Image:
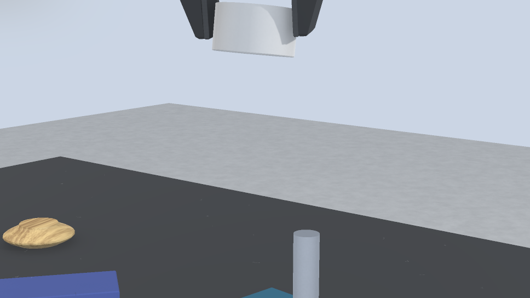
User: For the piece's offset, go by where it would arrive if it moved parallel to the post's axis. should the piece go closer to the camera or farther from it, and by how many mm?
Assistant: farther from the camera, 29.8 mm

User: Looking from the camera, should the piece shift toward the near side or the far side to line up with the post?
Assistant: Far side

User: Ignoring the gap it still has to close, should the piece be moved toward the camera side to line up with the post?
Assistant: No

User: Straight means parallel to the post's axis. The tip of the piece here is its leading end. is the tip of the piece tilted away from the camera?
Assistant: no

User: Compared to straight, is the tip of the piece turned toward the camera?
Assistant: Yes

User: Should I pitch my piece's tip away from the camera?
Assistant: Yes.

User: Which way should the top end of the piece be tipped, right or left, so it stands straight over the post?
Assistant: It should be tipped left.

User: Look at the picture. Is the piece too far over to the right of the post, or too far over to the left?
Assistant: left

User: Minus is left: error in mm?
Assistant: -20.5 mm

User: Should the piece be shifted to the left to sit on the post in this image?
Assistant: No
